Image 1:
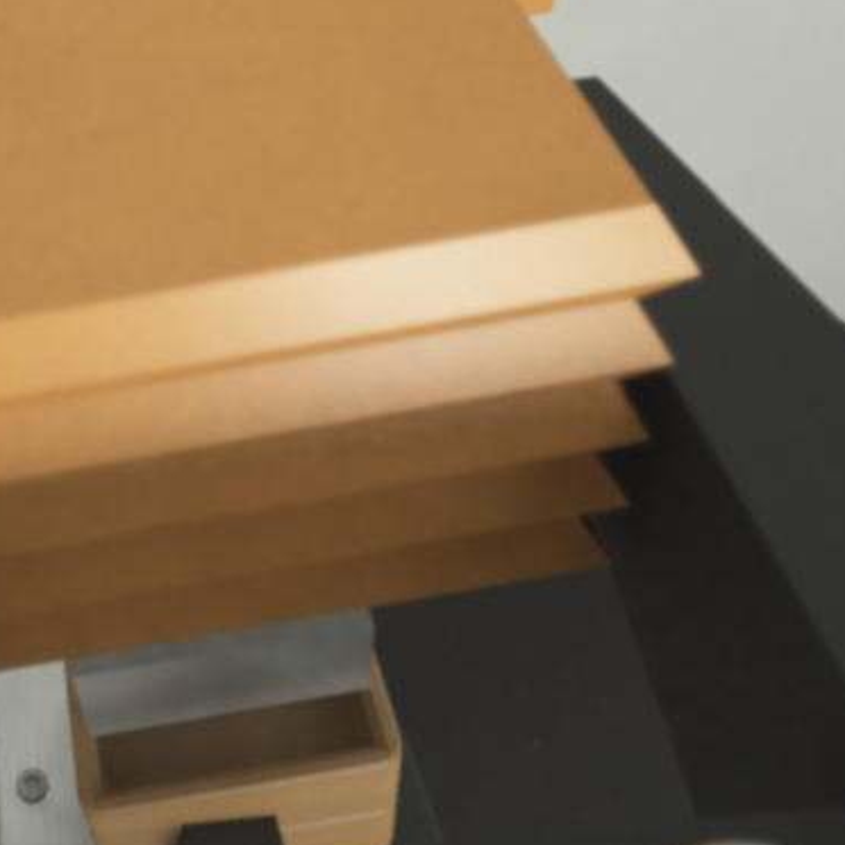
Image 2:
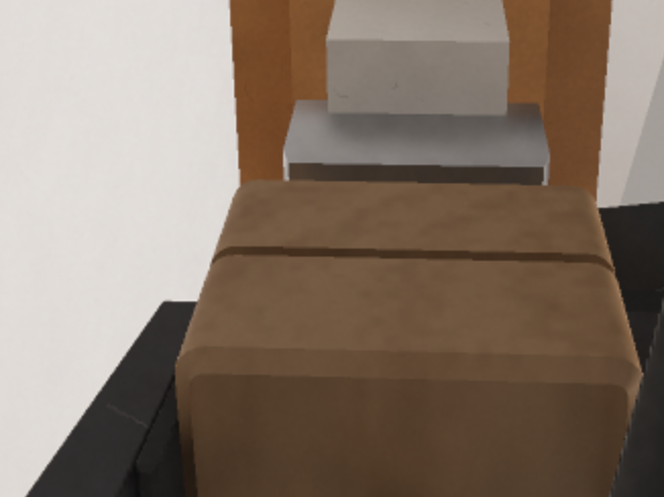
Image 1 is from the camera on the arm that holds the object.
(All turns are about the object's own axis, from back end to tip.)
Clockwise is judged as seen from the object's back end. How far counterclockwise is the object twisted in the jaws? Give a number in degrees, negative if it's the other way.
4
